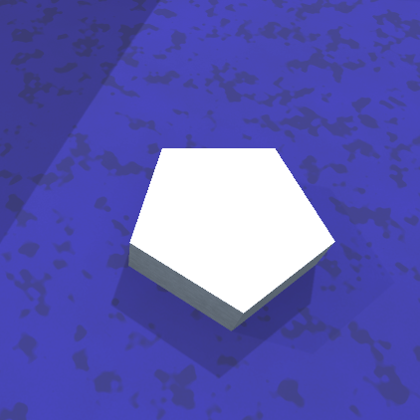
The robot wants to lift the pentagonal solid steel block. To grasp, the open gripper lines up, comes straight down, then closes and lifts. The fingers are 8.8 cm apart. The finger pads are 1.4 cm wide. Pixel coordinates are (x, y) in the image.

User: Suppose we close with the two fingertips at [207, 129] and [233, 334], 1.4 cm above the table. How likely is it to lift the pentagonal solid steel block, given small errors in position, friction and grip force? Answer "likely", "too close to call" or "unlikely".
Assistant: likely
